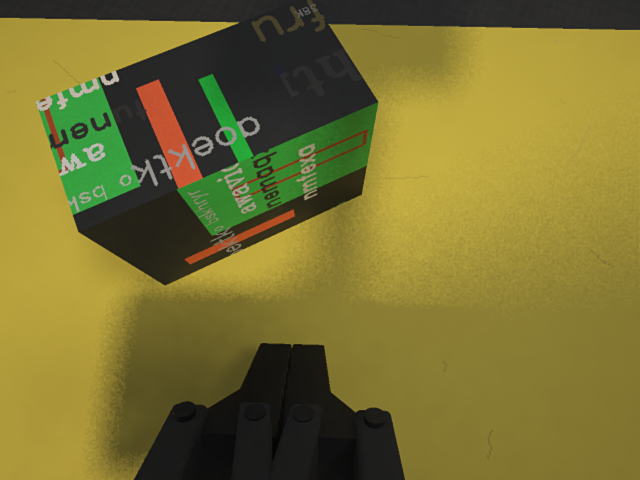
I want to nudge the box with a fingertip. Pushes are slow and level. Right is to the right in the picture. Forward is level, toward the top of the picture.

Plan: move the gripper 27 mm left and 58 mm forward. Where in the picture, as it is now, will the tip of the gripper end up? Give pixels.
[215, 194]

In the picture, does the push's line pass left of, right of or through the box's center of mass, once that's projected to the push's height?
Left of it

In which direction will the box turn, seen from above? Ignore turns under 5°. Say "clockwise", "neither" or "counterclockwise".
clockwise

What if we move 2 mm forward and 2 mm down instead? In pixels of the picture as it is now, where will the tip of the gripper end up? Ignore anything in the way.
[293, 370]

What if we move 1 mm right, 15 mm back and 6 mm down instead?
[296, 431]
